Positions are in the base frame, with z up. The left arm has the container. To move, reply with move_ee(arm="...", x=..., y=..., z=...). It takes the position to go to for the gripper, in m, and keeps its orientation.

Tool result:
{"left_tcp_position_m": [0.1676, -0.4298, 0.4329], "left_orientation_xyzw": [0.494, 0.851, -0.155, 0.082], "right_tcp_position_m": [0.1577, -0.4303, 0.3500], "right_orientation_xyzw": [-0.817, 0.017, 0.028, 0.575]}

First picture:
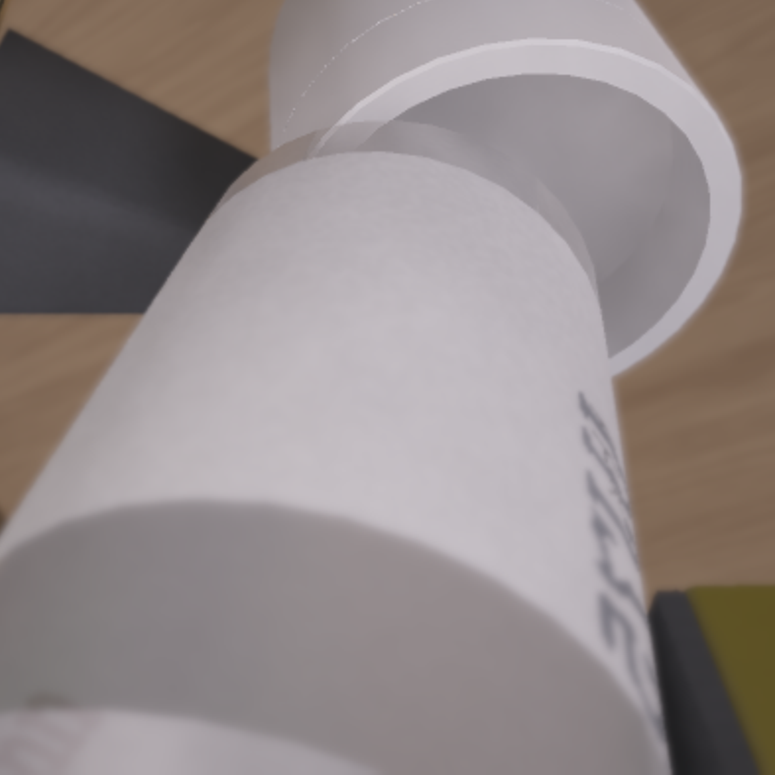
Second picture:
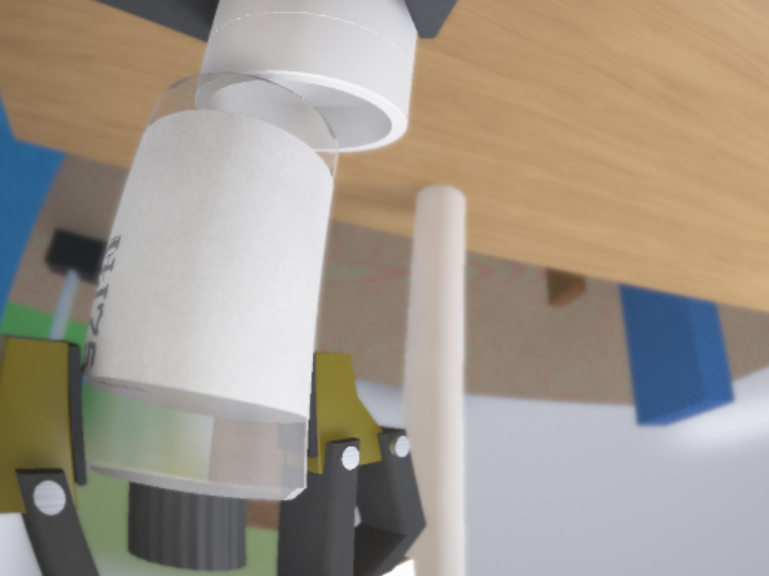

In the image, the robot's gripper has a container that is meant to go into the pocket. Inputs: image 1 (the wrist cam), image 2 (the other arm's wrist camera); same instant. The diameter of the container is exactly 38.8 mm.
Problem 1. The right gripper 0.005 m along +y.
move_ee(arm="right", x=0.1577, y=-0.4253, z=0.3500)
